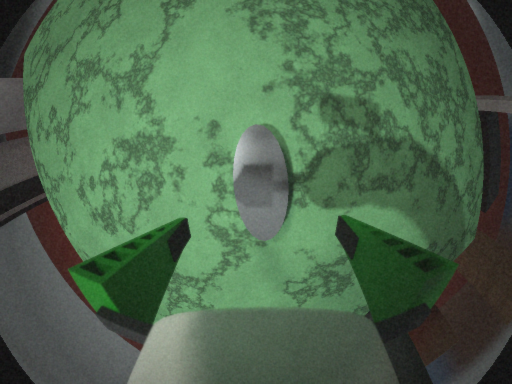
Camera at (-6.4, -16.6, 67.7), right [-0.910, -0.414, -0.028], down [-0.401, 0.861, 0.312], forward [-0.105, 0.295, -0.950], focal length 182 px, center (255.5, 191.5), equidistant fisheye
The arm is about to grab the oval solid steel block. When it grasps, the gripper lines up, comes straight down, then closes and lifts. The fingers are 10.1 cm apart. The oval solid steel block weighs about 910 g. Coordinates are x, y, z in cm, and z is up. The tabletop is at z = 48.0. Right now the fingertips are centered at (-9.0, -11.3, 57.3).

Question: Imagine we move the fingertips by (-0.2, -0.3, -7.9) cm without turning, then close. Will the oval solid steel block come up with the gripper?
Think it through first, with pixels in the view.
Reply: Open fingertips: (218, 189) and (312, 188)
Their height above the table: 1.4 cm
Way in: clear.
The fingers overlap it by 0.8 cm from their tips.
Width at the pads: 5.5 cm
Once gripped, the pads press on it head-on.
Weight: about 910 g
Center of mass: (261, 185), 0.3 cm horizontally from the middle of where it's gripped
The pads can hold that.
Answer: Yes.
